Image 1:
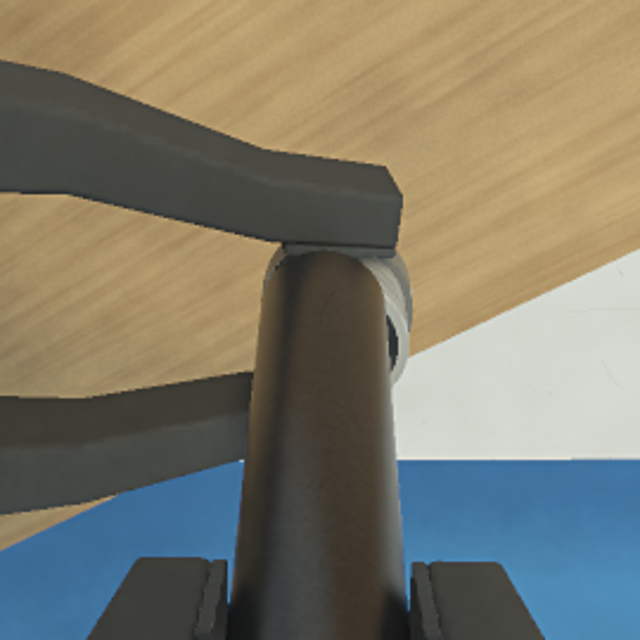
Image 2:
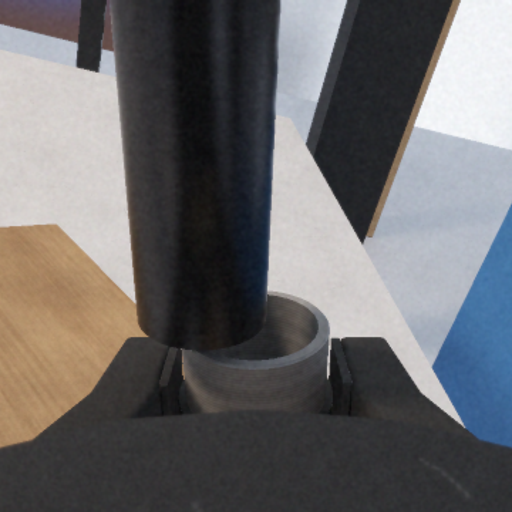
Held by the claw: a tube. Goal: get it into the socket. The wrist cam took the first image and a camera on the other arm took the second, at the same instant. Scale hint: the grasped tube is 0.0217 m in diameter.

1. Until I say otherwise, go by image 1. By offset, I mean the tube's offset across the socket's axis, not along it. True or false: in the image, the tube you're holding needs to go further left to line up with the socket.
False
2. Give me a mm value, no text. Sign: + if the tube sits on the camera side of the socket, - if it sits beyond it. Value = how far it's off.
9.2
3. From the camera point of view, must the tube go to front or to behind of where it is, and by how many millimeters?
To behind, 9.2 mm
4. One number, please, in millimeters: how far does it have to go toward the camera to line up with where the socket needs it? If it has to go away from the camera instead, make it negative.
-9.2 mm
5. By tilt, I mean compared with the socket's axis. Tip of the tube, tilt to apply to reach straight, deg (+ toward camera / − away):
-2°
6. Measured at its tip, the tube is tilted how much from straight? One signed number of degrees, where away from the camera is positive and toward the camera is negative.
-2°
